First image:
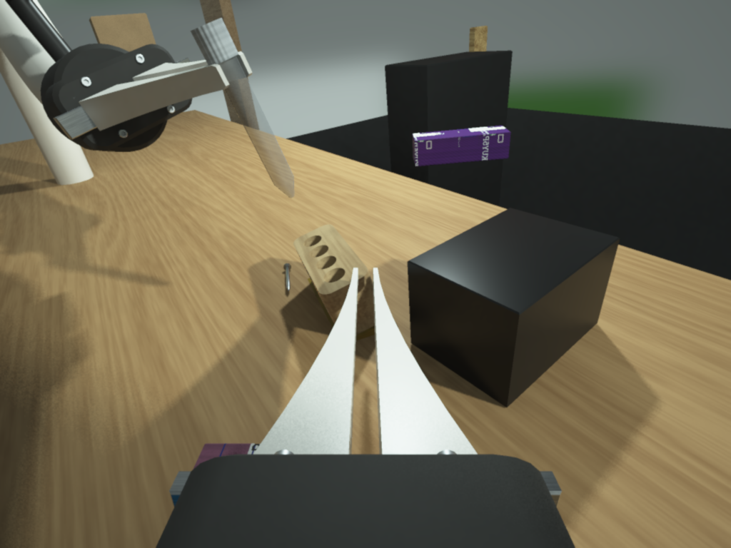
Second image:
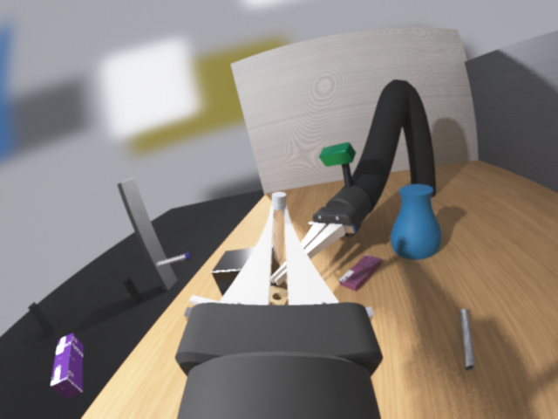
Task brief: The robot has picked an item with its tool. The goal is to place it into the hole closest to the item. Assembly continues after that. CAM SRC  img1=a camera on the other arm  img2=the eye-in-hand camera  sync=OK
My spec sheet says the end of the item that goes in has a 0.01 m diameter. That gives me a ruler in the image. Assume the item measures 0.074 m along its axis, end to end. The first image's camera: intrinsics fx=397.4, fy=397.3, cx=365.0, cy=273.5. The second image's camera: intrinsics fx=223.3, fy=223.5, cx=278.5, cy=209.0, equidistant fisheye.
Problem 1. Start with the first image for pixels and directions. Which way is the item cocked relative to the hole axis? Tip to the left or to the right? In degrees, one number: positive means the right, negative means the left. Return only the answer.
+2

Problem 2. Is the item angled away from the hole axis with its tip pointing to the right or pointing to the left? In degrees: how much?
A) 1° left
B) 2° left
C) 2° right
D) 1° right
C

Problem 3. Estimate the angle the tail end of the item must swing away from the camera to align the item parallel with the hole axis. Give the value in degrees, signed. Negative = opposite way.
+1

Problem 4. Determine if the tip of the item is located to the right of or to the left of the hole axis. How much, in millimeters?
3.0 mm left

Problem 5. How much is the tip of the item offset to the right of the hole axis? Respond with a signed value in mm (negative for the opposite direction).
-3.0

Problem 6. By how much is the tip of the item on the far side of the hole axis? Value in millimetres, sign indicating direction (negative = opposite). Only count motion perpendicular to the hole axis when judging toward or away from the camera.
-1.5

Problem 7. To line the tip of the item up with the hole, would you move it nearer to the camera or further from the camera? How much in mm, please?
1.5 mm further
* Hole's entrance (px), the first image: [334, 275]
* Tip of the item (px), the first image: [292, 196]
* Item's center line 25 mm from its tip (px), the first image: [267, 148]
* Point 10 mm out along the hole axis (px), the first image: [327, 260]
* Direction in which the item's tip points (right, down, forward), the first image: [0.32, 0.75, 0.58]
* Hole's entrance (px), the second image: [277, 296]
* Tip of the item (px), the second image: [278, 262]
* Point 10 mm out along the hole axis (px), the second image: [277, 290]
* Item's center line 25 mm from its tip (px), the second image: [278, 242]
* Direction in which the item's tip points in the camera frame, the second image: [0.00, 0.91, 0.41]
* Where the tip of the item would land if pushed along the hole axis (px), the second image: [280, 296]
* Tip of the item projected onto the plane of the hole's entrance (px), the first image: [330, 278]

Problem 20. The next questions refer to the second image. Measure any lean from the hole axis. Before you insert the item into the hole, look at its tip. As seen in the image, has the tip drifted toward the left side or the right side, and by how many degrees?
The left side, 2 degrees
